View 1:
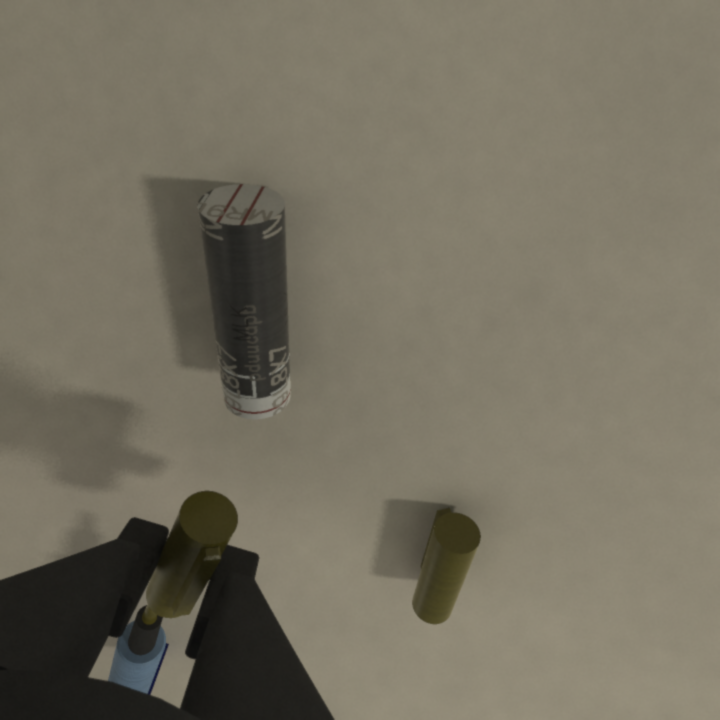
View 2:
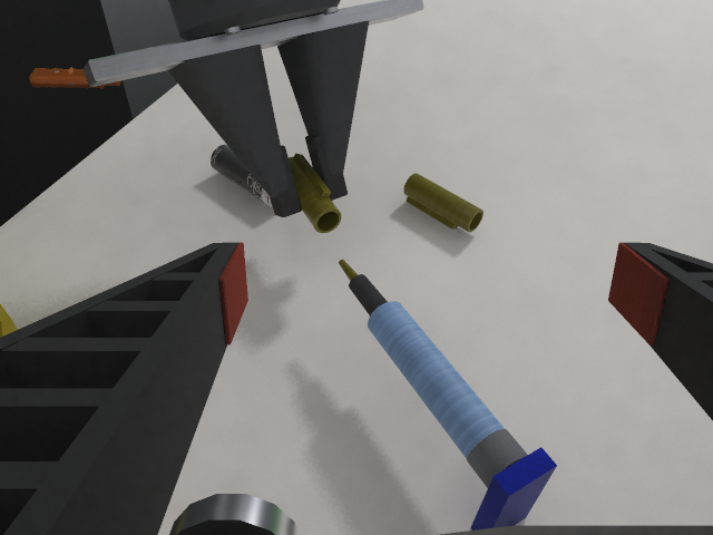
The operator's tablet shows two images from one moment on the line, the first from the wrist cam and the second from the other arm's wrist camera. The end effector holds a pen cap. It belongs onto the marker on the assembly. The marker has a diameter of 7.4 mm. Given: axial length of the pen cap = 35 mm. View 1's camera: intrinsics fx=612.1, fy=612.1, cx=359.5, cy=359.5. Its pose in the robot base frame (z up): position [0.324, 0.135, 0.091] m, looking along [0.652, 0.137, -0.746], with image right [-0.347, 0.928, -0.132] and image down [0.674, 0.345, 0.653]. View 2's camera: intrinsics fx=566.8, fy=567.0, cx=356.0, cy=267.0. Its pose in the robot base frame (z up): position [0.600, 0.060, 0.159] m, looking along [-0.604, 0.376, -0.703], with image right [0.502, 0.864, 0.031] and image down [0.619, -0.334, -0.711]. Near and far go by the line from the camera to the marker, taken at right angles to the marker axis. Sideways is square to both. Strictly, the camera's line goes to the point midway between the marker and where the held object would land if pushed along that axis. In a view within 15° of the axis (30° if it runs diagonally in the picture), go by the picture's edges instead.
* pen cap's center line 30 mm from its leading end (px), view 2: (295, 176)
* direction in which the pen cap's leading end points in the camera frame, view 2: [0.45, 0.64, -0.62]
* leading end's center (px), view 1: (171, 593)
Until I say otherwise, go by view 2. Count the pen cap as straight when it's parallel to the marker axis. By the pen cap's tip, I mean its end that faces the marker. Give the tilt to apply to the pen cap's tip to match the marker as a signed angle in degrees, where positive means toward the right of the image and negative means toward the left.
+3°
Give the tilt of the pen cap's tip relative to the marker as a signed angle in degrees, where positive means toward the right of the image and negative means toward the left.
-3°
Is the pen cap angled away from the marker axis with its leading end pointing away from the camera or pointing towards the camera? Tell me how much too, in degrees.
towards, 1 deg
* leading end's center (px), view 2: (328, 221)
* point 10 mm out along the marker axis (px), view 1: (160, 581)
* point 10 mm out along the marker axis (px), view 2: (327, 244)
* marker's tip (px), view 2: (341, 261)
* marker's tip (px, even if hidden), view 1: (154, 599)
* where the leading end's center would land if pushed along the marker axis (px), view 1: (161, 622)
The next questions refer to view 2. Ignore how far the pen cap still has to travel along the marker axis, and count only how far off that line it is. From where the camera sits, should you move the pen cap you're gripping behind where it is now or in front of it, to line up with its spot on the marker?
Behind
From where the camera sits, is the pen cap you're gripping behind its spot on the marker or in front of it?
In front
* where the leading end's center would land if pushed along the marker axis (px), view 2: (350, 248)
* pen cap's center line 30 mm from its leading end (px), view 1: (202, 530)
